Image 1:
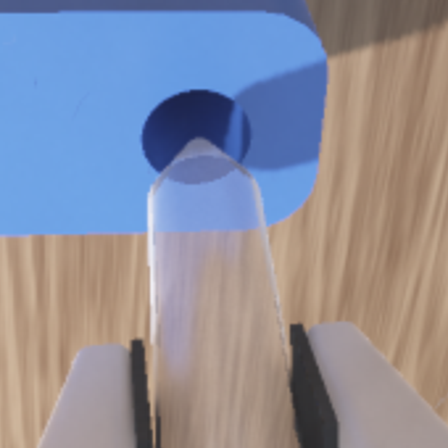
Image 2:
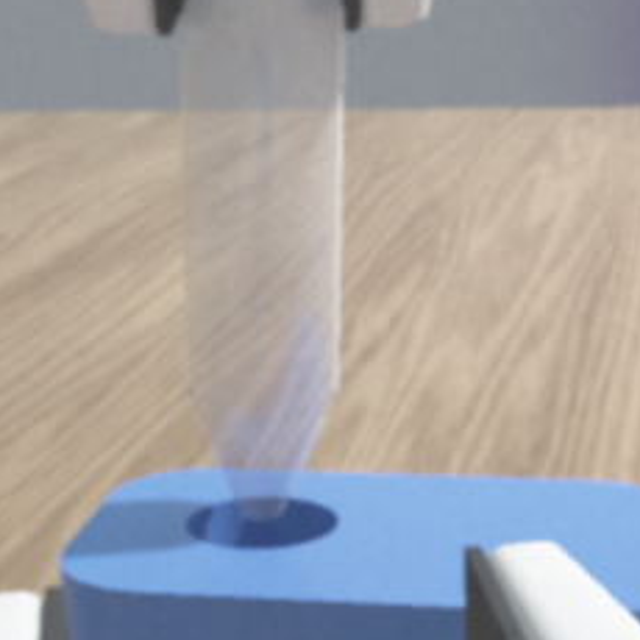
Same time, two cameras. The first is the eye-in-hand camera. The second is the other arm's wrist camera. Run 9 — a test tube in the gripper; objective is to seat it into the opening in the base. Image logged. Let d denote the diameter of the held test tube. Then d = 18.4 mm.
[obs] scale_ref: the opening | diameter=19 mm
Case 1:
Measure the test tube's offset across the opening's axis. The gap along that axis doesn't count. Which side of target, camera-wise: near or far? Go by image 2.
Far.
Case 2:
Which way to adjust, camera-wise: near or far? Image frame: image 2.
Near.
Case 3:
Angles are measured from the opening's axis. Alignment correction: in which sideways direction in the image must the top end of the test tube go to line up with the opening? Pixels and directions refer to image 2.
Left
